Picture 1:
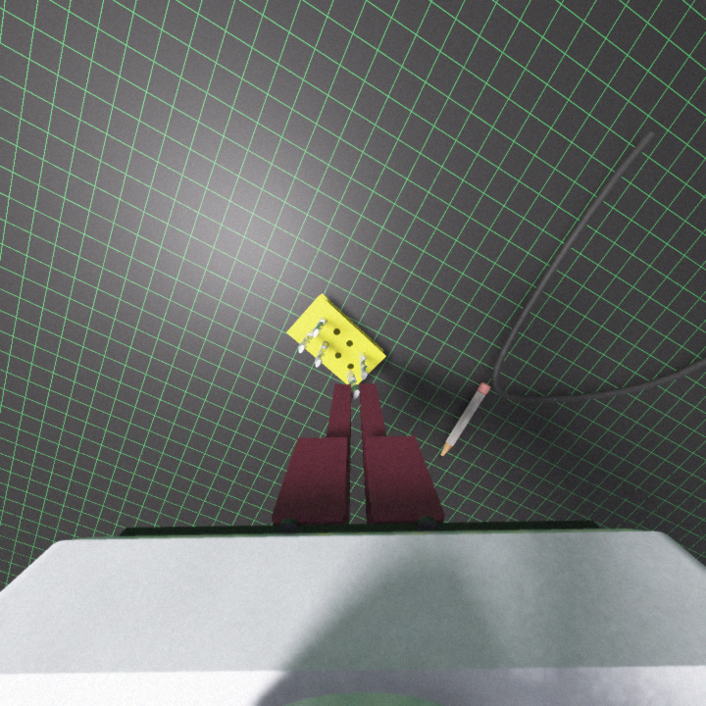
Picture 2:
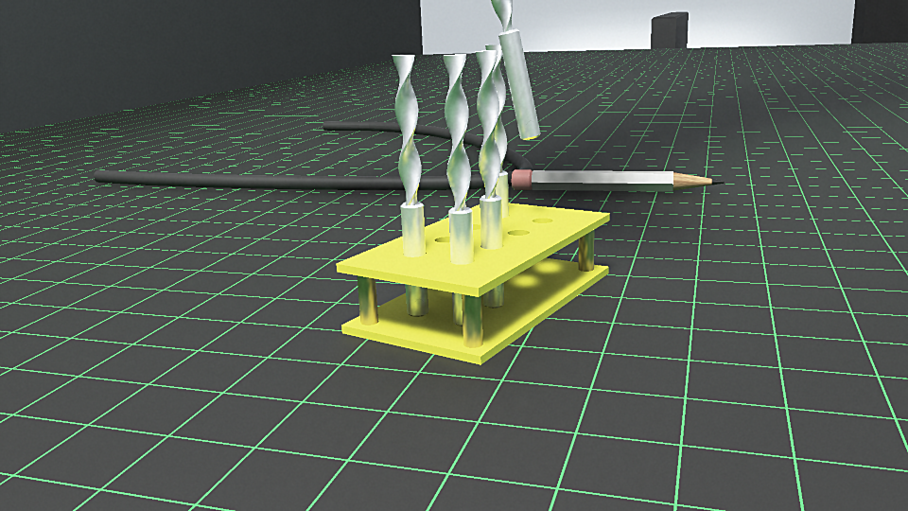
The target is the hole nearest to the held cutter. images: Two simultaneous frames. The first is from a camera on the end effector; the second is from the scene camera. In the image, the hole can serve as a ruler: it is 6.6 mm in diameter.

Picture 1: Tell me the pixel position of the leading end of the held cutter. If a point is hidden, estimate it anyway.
(350, 373)
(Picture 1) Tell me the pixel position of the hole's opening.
(350, 366)
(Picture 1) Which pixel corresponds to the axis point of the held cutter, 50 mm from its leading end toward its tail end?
(353, 386)
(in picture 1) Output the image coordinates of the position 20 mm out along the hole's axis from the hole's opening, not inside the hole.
(350, 374)
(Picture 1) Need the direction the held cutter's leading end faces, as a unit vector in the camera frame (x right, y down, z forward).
[-0.06, -0.10, 0.99]
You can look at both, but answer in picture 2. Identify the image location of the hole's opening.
(542, 220)
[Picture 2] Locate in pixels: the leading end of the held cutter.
(530, 137)
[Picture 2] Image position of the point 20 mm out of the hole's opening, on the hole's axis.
(542, 157)
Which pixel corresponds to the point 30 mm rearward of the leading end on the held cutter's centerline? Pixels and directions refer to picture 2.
(509, 38)
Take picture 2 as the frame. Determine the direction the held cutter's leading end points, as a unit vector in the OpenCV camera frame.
[0.23, 0.94, 0.26]
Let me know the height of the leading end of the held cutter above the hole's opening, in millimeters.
26.2 mm
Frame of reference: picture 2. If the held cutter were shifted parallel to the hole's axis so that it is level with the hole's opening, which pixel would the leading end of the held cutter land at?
(531, 221)
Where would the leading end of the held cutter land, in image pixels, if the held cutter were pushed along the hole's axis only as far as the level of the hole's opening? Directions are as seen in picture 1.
(350, 363)
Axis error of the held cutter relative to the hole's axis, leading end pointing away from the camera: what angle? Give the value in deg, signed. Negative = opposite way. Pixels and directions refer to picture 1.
11
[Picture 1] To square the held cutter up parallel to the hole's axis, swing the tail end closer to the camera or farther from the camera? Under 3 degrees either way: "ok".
farther
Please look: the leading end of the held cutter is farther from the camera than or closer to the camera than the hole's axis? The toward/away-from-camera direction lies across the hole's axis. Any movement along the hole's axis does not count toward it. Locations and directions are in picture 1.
closer
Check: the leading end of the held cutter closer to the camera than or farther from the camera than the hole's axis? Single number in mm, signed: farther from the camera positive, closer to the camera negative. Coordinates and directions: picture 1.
-3.5
